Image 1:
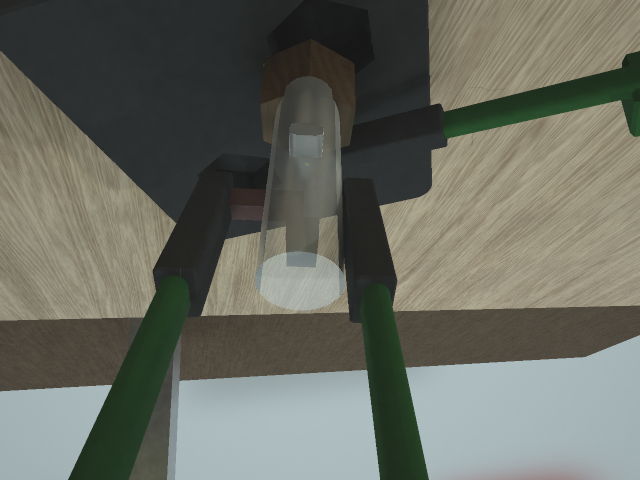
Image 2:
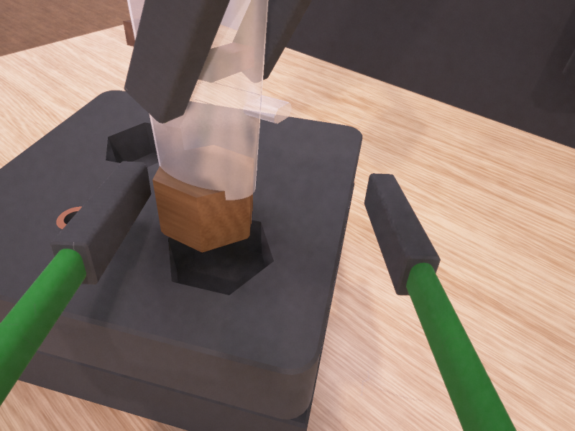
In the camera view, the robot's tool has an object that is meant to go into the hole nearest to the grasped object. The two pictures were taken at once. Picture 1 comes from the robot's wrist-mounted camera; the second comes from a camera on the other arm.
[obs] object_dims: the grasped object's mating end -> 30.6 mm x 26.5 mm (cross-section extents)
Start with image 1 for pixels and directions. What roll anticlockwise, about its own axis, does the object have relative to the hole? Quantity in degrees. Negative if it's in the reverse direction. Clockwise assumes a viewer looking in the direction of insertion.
-15.8
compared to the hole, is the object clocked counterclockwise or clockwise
clockwise
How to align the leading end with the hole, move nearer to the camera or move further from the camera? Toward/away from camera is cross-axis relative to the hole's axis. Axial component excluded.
Nearer
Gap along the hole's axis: 5.2 mm
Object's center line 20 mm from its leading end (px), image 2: [206, 167]
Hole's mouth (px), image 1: [322, 49]
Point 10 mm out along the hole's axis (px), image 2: [216, 227]
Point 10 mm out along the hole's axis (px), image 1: [326, 71]
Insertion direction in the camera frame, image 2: [-0.03, 0.72, 0.69]
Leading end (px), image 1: [309, 78]
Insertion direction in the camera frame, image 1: [-0.11, -0.86, 0.50]
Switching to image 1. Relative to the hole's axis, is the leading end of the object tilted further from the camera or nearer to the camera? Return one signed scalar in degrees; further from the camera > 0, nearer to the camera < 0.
-0.7
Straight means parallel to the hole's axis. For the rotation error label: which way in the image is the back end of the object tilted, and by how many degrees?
Left, 7.7°
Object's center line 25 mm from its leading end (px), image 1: [306, 140]
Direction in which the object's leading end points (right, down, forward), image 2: [-0.07, 0.80, 0.59]
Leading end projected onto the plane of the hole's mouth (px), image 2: [211, 233]
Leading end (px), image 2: [209, 222]
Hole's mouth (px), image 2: [219, 249]
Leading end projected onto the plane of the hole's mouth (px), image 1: [307, 67]
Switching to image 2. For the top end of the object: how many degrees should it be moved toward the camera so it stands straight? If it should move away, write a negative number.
+6.8°
